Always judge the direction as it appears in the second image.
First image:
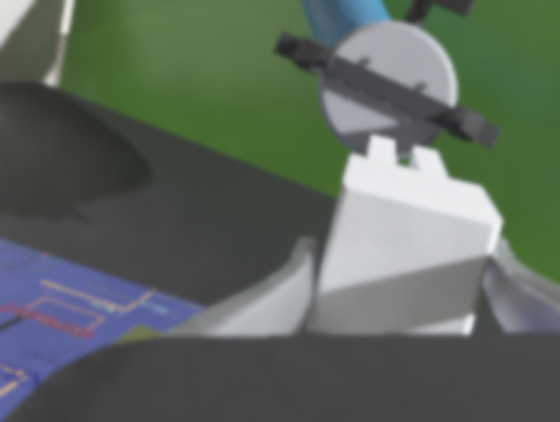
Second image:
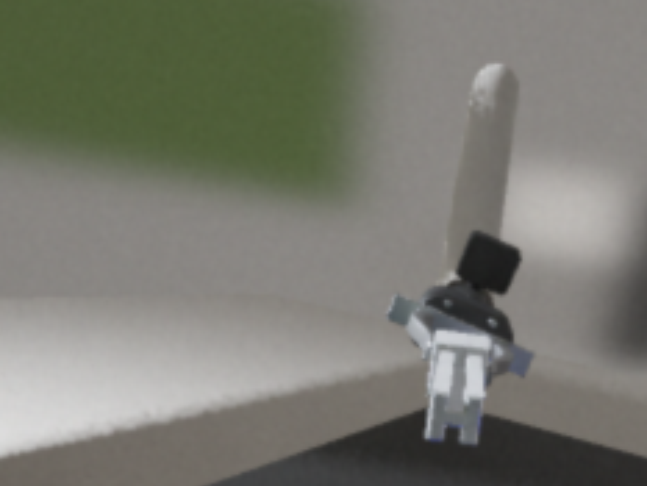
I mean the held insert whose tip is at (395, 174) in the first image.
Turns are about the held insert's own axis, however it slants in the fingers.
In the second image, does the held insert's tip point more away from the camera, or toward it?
toward

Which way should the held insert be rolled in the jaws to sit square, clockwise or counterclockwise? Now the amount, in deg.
15° clockwise
